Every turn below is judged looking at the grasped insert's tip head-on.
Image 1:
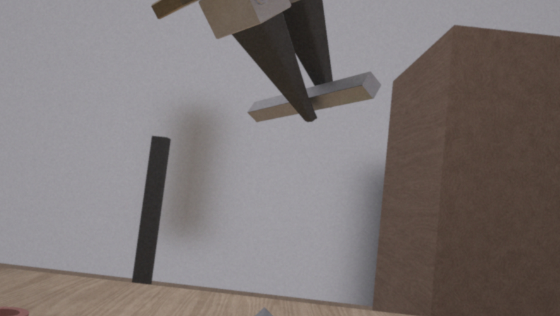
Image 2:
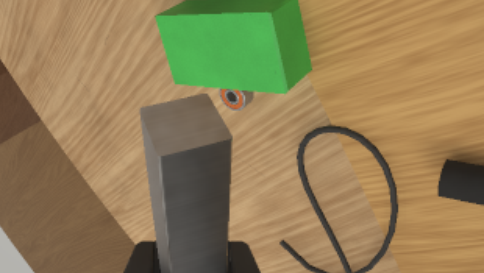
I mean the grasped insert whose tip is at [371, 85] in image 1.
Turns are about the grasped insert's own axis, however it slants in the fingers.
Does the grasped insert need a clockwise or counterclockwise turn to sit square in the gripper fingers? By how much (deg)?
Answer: 19 degrees clockwise

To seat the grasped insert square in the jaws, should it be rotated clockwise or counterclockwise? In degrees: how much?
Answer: 19 degrees clockwise
